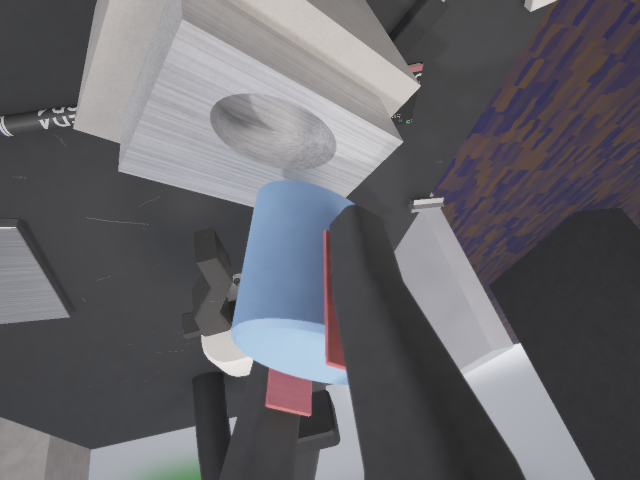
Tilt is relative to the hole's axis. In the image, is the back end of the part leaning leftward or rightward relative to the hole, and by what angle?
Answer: Leftward, 11°
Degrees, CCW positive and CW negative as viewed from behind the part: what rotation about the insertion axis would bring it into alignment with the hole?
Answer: -4°
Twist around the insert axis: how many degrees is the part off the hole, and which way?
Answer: 4°, counterclockwise
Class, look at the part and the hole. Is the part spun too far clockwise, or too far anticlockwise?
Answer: anticlockwise
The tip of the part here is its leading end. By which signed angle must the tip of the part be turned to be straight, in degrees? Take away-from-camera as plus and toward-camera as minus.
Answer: -14°
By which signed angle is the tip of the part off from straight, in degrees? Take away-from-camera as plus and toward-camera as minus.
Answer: +14°
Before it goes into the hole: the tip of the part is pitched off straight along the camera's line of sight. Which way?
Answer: Away from the lens
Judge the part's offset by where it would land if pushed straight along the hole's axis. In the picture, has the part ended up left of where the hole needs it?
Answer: No
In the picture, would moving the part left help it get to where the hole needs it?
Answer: Yes
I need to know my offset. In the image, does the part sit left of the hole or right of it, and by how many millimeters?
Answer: Right of it, 5 mm
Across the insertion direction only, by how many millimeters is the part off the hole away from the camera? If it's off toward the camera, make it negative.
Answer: +17 mm
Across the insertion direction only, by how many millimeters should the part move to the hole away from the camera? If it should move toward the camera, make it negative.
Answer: -17 mm
